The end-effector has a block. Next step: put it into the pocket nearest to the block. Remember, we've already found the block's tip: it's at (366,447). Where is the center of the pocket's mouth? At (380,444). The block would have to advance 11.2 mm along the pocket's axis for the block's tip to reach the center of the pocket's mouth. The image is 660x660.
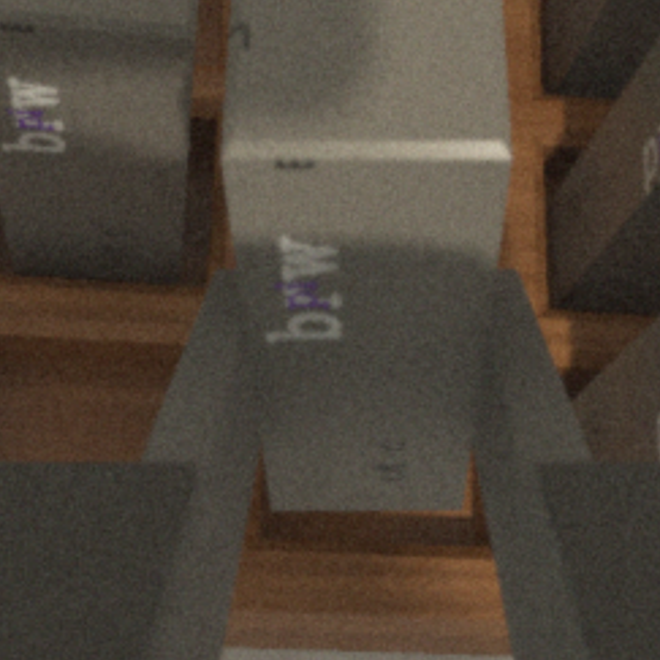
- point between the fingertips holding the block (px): (366,342)
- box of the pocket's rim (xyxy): [260, 344, 496, 545]
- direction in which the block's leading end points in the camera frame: [0.00, 0.51, 0.86]
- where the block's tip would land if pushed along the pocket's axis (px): (354,467)
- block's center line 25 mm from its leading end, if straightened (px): (400,391)
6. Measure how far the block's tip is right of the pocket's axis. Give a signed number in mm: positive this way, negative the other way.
-4
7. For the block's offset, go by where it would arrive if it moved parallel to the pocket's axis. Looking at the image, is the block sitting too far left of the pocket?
Yes
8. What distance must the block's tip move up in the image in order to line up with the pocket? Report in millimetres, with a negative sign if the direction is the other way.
+3
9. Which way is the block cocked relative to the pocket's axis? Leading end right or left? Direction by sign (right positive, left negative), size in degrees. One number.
+8
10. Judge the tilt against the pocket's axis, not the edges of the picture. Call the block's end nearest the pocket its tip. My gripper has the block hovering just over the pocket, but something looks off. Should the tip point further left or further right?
Further left.
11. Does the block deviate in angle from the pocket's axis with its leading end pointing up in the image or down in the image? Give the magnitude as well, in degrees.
12° down
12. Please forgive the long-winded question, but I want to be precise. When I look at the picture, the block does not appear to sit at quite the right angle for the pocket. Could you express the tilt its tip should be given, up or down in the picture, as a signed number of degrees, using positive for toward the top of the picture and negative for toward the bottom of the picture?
+12°
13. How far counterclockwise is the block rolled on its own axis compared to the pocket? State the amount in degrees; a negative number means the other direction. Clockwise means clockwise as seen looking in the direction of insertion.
0
